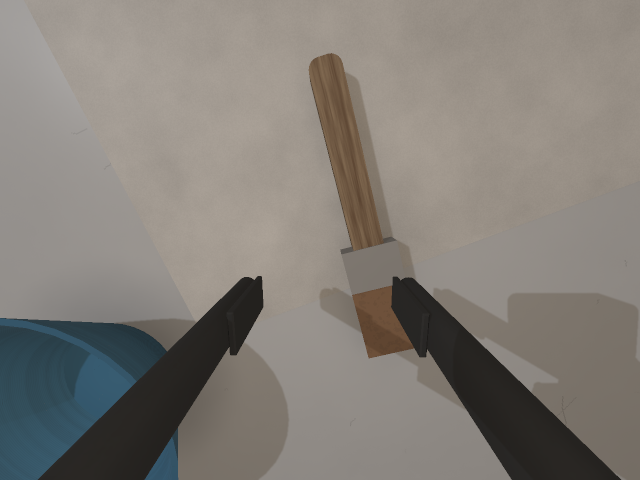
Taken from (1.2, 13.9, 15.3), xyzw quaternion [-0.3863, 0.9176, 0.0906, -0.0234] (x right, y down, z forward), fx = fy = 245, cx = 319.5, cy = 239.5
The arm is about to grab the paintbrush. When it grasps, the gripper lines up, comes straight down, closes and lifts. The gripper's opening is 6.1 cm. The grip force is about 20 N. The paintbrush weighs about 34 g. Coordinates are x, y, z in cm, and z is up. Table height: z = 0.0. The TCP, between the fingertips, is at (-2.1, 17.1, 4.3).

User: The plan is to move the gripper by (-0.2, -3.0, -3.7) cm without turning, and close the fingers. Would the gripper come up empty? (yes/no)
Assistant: no

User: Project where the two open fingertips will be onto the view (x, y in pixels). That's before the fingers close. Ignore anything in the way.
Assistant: (314, 237) and (416, 237)

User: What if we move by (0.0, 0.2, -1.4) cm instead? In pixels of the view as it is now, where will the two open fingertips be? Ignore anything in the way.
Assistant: (267, 283) and (381, 284)

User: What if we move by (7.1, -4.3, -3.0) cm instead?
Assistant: (235, 127) and (348, 126)
